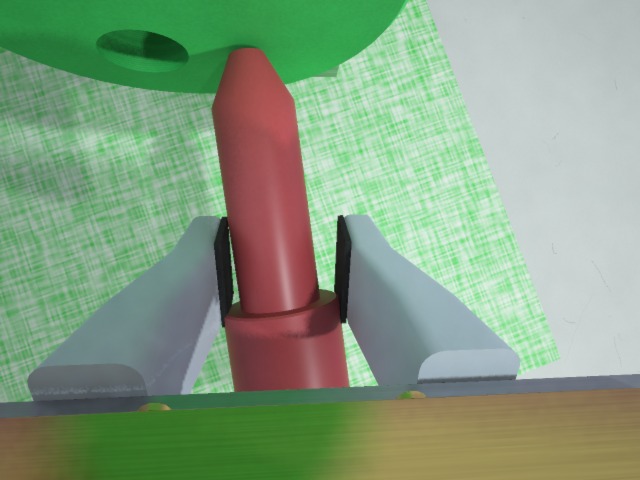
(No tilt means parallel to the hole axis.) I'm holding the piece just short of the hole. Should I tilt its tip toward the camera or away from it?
Away from the camera.

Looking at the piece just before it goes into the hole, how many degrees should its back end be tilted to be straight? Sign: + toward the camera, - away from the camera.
+6.9°

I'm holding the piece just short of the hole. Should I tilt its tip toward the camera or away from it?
Away from the camera.

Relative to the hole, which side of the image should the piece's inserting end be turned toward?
Right

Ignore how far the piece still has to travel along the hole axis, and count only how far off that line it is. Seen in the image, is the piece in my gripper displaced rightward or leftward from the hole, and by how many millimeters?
Rightward, 23.9 mm

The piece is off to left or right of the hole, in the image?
Right

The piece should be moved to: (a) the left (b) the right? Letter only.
a
